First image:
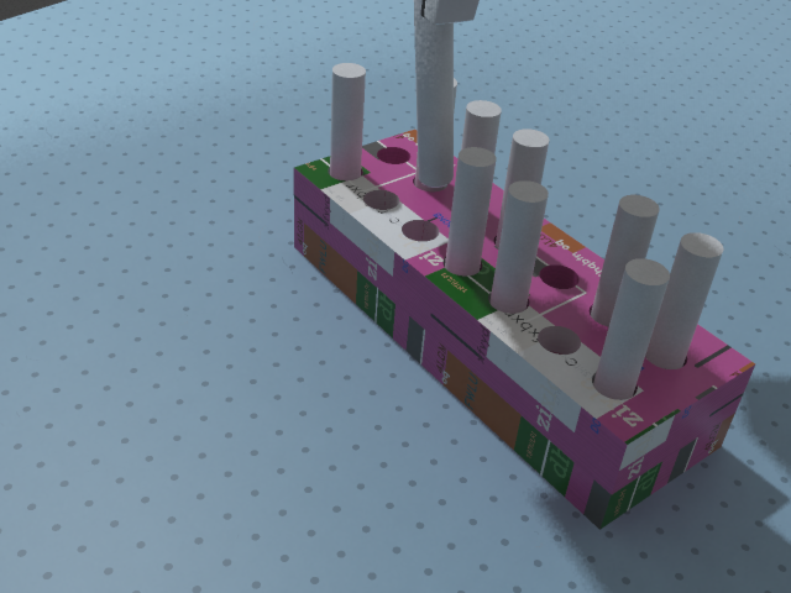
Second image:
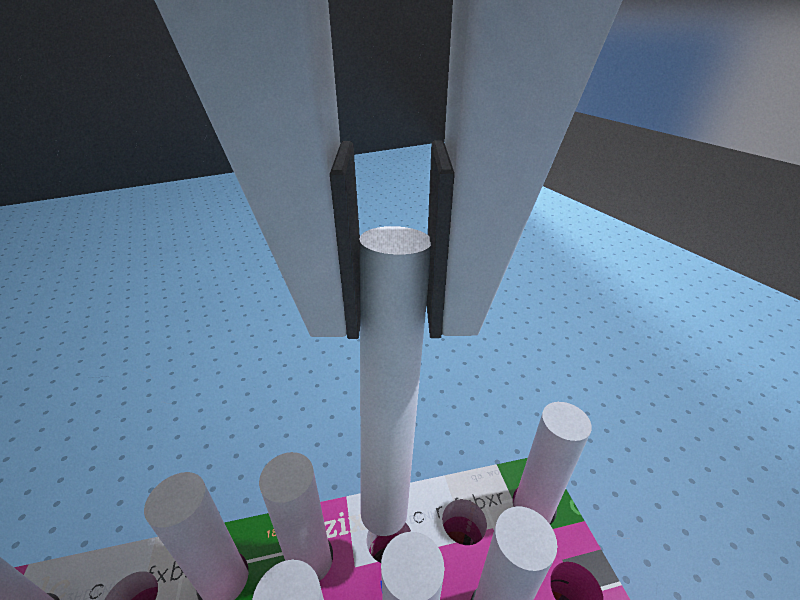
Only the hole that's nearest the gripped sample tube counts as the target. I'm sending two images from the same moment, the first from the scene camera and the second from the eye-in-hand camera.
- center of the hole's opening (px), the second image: (389, 539)
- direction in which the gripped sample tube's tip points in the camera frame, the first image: [0.03, 0.77, 0.63]
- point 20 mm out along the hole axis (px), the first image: (424, 188)
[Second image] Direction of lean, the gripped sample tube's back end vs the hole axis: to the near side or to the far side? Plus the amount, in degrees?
far side, 5 degrees
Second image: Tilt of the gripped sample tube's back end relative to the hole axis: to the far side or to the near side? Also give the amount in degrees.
far side, 5 degrees
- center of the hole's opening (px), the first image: (420, 230)
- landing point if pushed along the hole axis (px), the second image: (385, 551)
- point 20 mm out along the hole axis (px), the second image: (389, 508)
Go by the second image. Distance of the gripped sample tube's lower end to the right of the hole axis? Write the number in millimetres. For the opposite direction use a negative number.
-1.6
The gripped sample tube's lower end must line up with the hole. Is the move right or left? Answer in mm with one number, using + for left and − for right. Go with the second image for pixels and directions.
-1.6
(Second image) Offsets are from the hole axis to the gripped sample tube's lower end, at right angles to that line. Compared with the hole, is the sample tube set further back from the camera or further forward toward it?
Further forward
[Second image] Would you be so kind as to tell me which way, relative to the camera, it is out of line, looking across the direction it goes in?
Toward the camera
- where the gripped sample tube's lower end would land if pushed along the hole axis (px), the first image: (430, 230)
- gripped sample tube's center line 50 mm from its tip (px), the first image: (434, 57)
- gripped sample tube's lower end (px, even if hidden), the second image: (383, 514)
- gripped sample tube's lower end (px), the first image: (435, 179)
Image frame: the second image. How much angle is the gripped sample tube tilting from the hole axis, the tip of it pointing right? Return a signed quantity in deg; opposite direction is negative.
-2
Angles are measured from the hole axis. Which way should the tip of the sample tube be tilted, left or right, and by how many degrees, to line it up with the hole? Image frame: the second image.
Right, 2 degrees
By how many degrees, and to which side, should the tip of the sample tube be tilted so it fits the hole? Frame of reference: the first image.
6° to the left
